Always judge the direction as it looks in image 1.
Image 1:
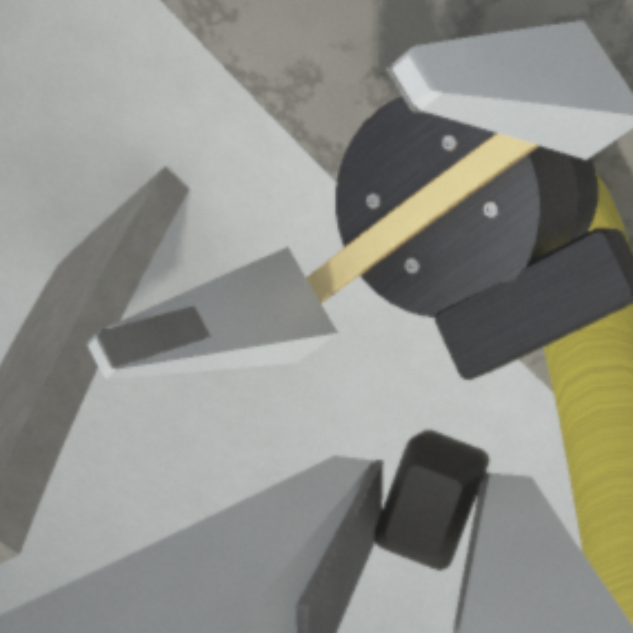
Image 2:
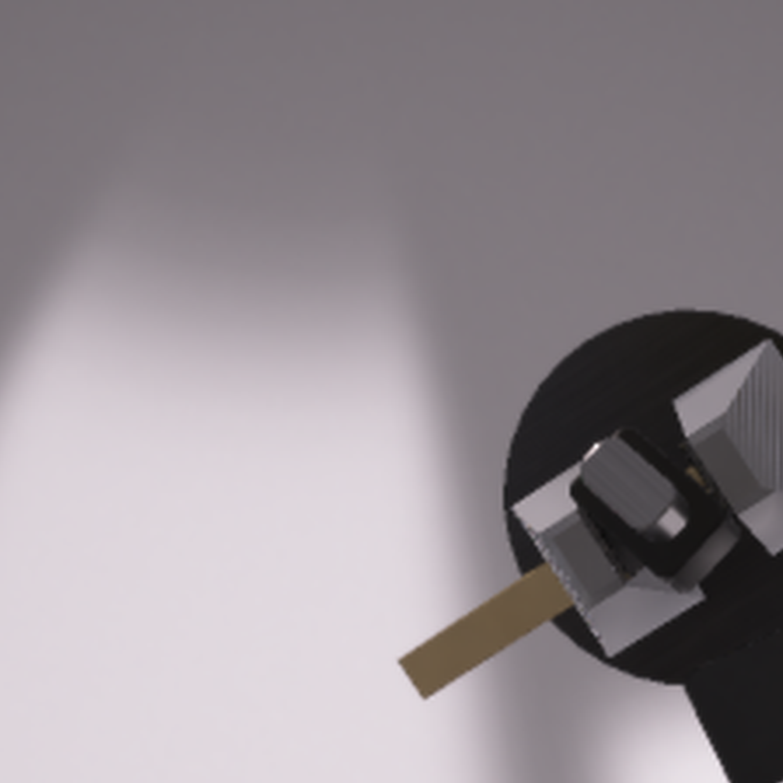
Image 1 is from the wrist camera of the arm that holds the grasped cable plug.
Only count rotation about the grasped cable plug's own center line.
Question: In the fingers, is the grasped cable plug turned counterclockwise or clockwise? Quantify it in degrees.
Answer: 16° clockwise
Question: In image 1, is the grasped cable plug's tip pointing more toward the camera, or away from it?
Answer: Away
